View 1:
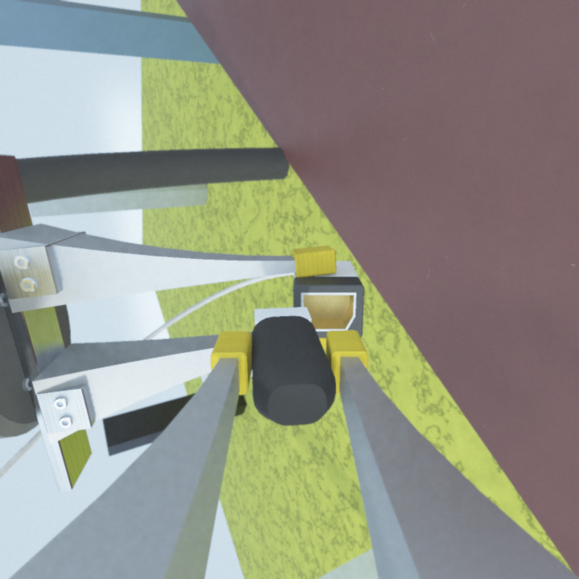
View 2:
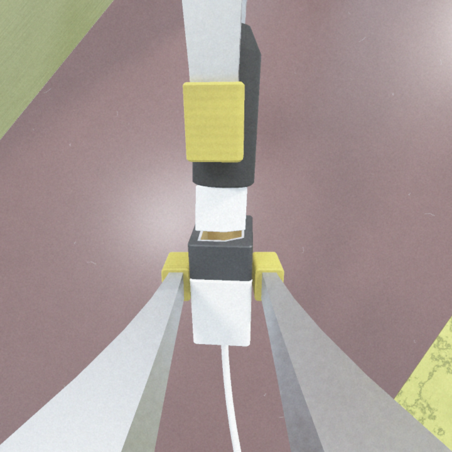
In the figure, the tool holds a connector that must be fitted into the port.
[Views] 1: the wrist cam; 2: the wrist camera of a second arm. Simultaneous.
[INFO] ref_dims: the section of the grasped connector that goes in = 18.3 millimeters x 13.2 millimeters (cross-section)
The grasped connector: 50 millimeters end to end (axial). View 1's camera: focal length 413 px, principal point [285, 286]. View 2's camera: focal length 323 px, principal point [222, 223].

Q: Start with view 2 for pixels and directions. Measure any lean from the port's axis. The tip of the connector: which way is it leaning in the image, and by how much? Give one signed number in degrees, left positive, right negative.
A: 2°

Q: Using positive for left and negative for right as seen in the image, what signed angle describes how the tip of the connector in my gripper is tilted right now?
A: 2°

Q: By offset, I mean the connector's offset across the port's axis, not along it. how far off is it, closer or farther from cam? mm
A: closer, 17.4 mm

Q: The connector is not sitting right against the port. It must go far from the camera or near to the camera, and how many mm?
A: Far from the camera, by 17.4 mm.

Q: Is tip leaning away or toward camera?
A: toward

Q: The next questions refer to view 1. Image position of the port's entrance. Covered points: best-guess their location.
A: [328, 312]

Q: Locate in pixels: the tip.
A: [280, 325]

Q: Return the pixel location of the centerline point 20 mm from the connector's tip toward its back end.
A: [286, 350]

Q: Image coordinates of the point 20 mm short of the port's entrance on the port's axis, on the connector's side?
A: [332, 332]

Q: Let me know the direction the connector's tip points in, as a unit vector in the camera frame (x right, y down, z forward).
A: [-0.09, -0.29, 0.95]

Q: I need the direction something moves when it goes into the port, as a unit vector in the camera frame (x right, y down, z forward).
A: [0.04, -0.27, 0.96]

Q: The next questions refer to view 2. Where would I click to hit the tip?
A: [222, 222]

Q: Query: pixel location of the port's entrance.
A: [222, 228]

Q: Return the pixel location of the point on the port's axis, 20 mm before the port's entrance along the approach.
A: [222, 173]

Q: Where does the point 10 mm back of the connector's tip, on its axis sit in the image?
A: [223, 188]

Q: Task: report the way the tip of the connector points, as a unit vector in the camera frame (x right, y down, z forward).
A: [-0.03, 0.96, 0.29]

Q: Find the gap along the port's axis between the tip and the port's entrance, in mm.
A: 10.1 mm

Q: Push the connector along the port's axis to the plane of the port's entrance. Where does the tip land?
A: [223, 252]

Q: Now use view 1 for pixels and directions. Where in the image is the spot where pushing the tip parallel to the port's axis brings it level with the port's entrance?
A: [282, 315]

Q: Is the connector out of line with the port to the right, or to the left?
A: left

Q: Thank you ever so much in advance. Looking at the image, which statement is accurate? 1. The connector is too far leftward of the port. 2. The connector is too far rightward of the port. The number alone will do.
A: 1
